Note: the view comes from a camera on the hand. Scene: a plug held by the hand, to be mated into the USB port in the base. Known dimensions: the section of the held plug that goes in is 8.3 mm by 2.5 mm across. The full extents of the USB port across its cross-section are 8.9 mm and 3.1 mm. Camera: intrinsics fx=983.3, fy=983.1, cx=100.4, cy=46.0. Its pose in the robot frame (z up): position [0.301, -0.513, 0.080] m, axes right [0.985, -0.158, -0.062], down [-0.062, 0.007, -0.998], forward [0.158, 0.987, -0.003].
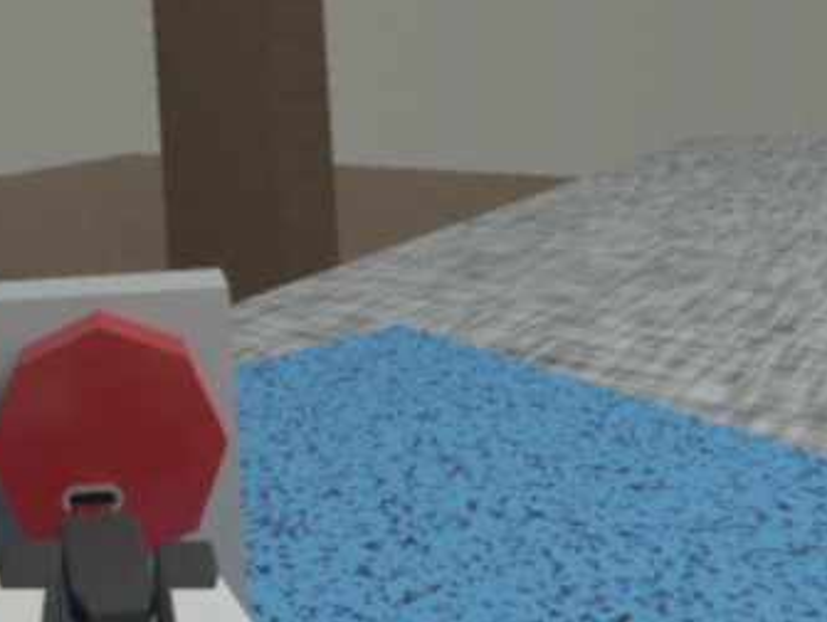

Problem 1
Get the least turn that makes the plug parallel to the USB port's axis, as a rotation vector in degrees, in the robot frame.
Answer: [0, 0, -7]

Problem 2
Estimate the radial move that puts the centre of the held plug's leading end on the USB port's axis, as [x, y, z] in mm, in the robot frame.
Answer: [0.2, 0.0, 0.2]

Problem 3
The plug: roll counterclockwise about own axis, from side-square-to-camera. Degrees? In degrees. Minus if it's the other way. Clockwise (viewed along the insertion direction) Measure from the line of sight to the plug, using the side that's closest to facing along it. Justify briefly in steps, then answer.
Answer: Across its tip, its midline runs from (68, 511) to (114, 508)
Square to the camera, that would run from (69, 516) to (113, 503)
So it's rolled about 13° clockwise
Answer: -13

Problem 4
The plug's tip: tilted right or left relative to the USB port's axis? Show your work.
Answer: Tip at (91, 510)
30 mm back along its center line: (113, 603)
If it were straight, that would be at (88, 605)
The difference has a component of 25.1 px right
At about 6.65 px/mm, that's 25.1 / 6.65 = 3.8 mm
Its rear end leans asin(3.8 / 30) = 7° that way, so its tip points left
Answer: left

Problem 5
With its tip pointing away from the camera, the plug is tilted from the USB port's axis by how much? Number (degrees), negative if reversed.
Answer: 0

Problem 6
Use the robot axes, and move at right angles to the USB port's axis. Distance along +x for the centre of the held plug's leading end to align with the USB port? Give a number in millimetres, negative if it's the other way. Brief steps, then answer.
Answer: Move right ≈ 0.2 mm, along [0.98, -0.16, -0.09]
Move farther from the camera ≈ -0.2 mm, along [-0.09, 0.01, -1.00]
x: 0.2 × 0.98 + -0.2 × -0.09 = 0.2 mm
Answer: 0.2

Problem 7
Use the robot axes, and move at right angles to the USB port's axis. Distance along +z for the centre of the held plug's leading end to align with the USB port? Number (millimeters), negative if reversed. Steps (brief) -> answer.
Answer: Move right ≈ 0.2 mm, along [0.98, -0.16, -0.09]
Move farther from the camera ≈ -0.2 mm, along [-0.09, 0.01, -1.00]
z: 0.2 × -0.09 + -0.2 × -1.0 = 0.2 mm
Answer: 0.2

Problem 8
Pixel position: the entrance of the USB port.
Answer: (92, 499)

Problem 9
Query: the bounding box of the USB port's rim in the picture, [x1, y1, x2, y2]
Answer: [68, 490, 116, 509]

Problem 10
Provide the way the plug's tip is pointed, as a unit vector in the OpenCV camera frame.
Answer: [-0.12, 0.00, 0.99]

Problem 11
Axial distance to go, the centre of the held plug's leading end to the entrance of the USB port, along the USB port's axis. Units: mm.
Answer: 3.6 mm

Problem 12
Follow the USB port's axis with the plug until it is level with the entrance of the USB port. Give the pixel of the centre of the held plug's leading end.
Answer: (91, 500)

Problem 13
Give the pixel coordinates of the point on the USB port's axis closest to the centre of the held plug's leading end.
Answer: (92, 509)

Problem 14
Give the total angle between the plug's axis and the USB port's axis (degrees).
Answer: 7
